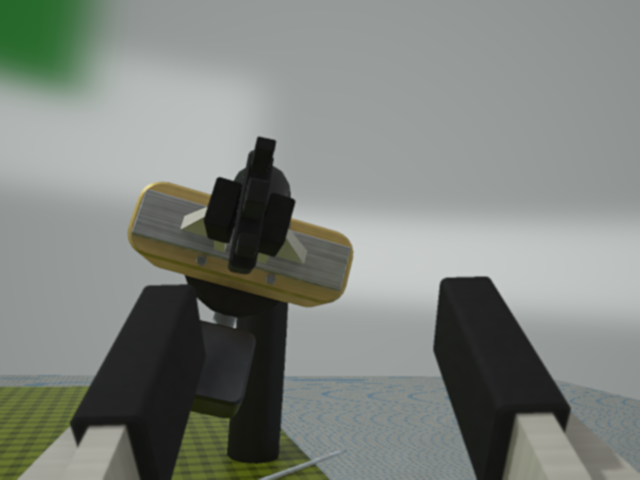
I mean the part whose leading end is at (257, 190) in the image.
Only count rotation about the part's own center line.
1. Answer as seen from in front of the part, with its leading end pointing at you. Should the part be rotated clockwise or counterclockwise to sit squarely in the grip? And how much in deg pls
clockwise, 6°

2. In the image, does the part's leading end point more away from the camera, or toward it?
toward
